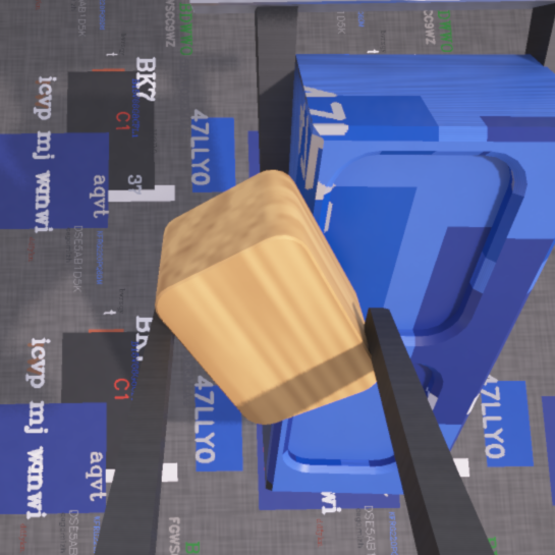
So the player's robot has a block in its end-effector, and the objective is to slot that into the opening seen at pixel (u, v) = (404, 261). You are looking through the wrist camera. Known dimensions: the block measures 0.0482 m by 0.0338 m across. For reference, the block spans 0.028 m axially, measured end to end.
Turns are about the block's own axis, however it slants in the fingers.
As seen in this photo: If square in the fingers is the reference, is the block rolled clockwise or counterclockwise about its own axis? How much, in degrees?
counterclockwise, 31°
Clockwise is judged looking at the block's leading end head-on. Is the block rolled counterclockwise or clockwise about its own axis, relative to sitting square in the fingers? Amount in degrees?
clockwise, 31°
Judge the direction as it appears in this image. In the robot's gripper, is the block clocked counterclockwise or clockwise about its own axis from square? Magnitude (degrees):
counterclockwise, 31°
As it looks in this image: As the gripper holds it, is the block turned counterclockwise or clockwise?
counterclockwise
